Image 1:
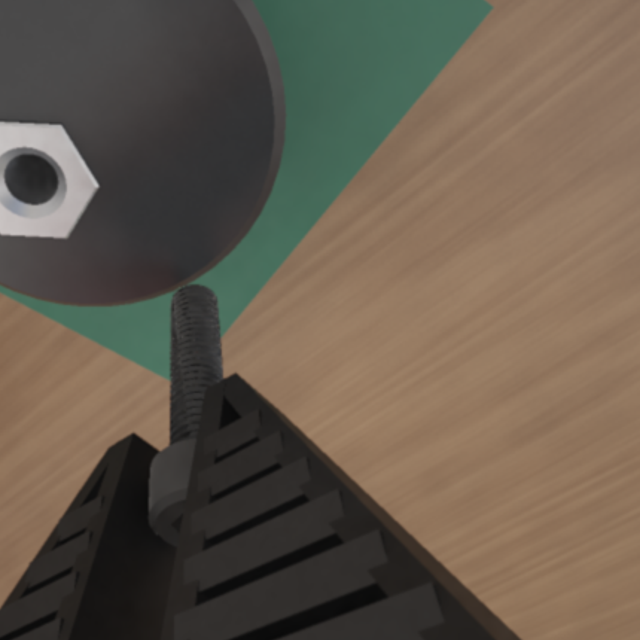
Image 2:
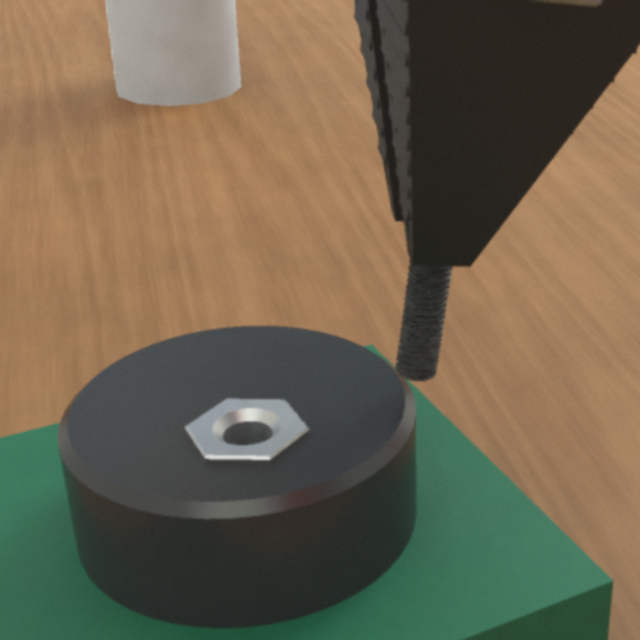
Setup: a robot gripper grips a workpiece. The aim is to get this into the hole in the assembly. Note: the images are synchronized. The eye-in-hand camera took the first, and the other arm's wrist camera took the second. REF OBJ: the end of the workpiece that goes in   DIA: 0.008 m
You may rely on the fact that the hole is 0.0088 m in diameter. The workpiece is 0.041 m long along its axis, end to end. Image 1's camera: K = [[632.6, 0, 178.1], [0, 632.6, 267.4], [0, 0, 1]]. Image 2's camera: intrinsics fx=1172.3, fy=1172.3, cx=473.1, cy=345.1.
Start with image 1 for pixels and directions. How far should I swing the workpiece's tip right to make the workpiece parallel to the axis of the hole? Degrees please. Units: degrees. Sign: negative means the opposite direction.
4

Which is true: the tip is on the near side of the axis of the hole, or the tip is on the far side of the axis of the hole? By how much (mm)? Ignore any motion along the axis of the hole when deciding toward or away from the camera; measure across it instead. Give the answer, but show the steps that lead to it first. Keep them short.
Image 1: tip at (194, 301), hole at (28, 183)
Image 2: tip at (415, 371), hole at (247, 426)
Let g be the gap along the axis, d the offset away from image 1's camera, and s the offset to the right in image 1
s ≈ 30.9 mm
In image 1 it looks 1.4 mm out along the axis: 0.44 g + 0.85 d - 0.3 s = 1.4
In image 2 it looks 7.2 mm out along the axis: 0.84 g - 0.45 d + 0.3 s = 7.2
Solving: g = 3.3 mm, d = 10.8 mm
Final answer: far side, 10.8 mm

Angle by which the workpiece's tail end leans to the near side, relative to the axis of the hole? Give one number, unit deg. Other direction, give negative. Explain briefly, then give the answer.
Tip at (194, 301)
20 mm back along its center line: (197, 390)
If it were straight, that would be at (192, 377)
The difference has a component of 12.5 px to the far side
At about 5.72 px/mm, that's 12.5 / 5.72 = 2.2 mm
Its tail end leans asin(2.2 / 20) = 6° that way, so its tip points to the near side
Final answer: -6
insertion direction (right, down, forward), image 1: [0.04, -0.48, 0.87]
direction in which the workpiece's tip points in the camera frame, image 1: [0.00, -0.59, 0.81]
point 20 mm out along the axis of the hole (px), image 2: (238, 327)
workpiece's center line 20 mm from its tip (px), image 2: (429, 276)
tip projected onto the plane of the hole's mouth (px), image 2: (415, 386)
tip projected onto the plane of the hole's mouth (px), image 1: (194, 290)

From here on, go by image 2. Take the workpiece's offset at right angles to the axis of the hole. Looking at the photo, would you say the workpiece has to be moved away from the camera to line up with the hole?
No

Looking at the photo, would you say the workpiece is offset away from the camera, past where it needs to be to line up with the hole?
Yes
